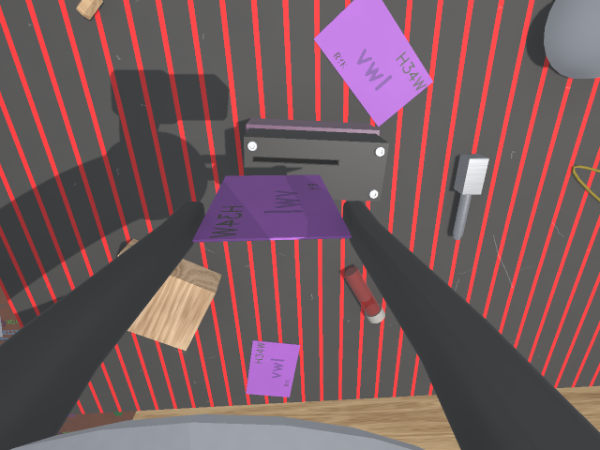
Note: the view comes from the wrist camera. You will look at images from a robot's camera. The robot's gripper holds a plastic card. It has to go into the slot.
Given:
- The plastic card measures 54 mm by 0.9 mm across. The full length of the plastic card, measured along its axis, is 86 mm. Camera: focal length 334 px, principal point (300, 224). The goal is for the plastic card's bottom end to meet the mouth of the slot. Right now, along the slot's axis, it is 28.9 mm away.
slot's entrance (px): (295, 161)
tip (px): (273, 175)
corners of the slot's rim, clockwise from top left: (252, 157), (338, 160), (337, 164), (252, 161)
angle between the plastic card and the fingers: 3°
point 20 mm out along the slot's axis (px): (296, 169)
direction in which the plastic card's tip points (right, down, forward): [-0.08, -0.39, 0.92]
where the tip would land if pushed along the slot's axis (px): (274, 163)
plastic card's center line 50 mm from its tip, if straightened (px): (268, 207)
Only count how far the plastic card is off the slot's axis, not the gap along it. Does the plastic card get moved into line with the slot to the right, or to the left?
right
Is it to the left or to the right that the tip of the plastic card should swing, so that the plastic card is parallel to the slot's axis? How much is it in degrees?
right, 2°
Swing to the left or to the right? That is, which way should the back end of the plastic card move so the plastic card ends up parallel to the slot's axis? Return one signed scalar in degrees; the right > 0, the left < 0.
-2
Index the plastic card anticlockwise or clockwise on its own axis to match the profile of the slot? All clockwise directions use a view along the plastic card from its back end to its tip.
clockwise
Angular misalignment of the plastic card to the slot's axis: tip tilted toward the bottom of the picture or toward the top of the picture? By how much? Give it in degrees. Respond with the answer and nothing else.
down, 2°
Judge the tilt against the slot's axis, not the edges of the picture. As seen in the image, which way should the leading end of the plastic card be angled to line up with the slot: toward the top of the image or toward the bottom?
top
